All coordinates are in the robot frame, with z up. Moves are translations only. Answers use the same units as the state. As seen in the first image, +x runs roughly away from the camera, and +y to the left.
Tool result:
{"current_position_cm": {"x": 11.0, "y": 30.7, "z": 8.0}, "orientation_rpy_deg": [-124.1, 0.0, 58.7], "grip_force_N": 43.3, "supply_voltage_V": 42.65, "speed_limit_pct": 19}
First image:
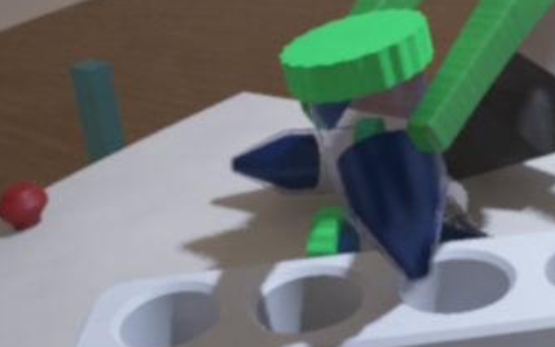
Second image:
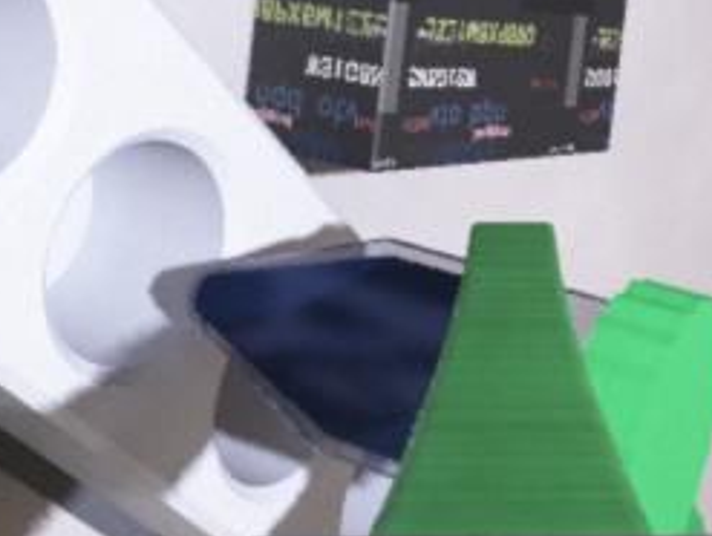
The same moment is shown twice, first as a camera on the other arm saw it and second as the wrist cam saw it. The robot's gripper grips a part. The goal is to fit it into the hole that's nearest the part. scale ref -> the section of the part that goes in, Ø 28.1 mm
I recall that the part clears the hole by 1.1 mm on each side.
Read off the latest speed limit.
19%

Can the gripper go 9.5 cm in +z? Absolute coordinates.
{"x": 11.0, "y": 30.7, "z": 17.5}

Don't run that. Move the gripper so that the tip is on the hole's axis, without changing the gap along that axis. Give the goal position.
{"x": 11.2, "y": 29.8, "z": 8.0}
